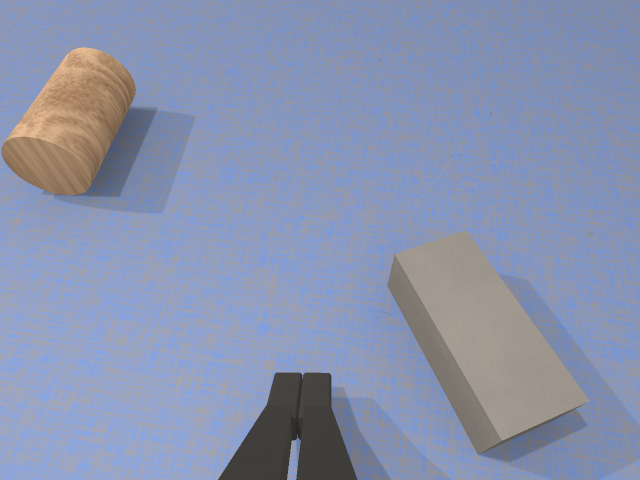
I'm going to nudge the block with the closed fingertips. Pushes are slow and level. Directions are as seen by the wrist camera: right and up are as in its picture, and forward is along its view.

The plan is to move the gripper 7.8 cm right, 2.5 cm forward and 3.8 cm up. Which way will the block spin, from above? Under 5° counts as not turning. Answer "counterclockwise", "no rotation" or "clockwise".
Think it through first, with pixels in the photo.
The push goes from [302, 383] to [483, 278].
In the photo, it goes mostly right.
The center of mass is at [471, 333].
The push's line passes above the center of mass.
Pushing right, above the center of mass, turns it clockwise.
Answer: clockwise
